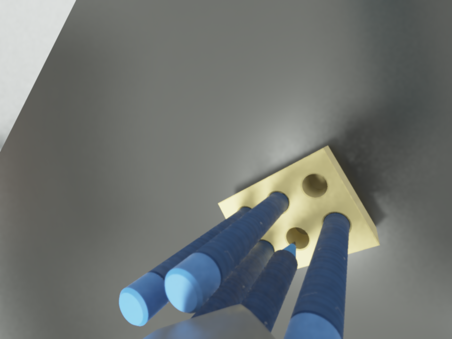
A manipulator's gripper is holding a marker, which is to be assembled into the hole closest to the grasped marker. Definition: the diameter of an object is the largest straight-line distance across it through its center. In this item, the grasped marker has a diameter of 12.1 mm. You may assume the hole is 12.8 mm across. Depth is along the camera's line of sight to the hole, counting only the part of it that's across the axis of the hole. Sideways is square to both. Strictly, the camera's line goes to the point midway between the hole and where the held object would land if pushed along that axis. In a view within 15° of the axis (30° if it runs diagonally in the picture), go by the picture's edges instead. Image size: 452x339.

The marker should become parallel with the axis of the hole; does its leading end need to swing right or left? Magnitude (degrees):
right, 0.1°
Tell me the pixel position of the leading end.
[294, 242]
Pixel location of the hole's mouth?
[297, 238]
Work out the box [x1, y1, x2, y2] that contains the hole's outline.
[285, 227, 309, 249]
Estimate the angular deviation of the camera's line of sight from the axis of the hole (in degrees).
26.0°
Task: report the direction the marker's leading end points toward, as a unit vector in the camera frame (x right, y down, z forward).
[0.47, -0.14, 0.87]
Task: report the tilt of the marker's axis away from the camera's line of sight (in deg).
26.9°
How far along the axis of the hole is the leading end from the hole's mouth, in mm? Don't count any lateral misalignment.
6 mm
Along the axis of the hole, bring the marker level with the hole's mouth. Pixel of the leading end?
[296, 238]
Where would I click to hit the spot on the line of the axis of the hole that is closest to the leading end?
[295, 242]
